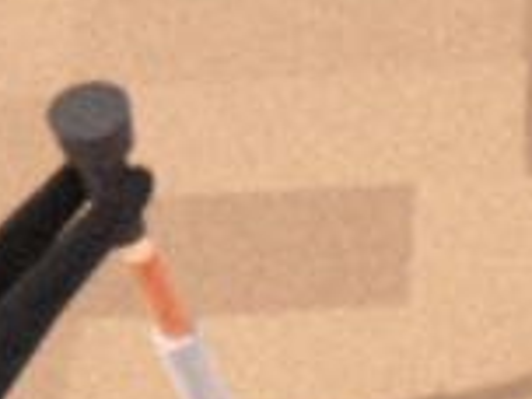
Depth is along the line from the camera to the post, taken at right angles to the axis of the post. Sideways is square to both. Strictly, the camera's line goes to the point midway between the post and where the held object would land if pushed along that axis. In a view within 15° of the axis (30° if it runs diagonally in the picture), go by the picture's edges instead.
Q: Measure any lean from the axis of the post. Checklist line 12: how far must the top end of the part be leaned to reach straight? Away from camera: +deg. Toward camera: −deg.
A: -5°
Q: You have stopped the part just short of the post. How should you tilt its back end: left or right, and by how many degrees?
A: Left, 6°
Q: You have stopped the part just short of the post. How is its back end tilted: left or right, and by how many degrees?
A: Right, 6°
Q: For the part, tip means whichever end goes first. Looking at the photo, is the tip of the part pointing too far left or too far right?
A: It's pointing too far left.
